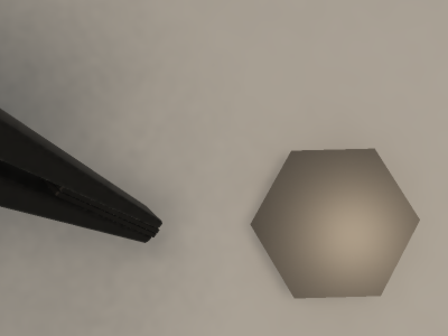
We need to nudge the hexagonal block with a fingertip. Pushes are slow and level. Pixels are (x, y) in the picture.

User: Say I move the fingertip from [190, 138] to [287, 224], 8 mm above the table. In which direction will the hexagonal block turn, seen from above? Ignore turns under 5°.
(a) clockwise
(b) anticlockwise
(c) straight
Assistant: b
